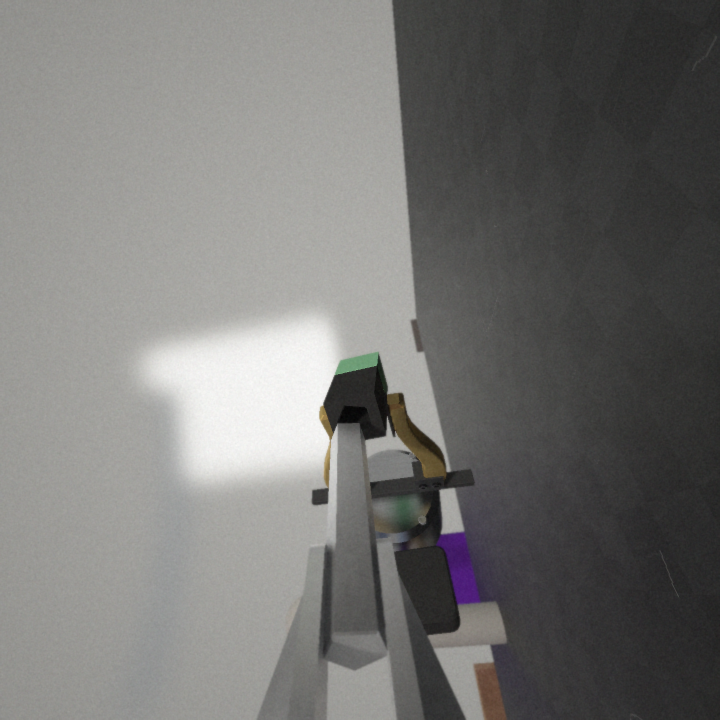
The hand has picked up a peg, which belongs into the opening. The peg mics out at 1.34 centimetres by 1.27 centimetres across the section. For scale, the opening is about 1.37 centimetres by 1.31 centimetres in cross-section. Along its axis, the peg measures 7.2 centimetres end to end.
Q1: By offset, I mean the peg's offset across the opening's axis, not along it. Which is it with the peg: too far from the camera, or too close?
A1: Too far from the camera, 4.4 mm.

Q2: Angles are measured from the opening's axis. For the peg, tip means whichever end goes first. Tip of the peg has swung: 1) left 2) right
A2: 1

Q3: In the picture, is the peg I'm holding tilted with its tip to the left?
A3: Yes

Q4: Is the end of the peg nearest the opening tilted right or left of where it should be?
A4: left

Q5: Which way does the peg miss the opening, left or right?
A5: left
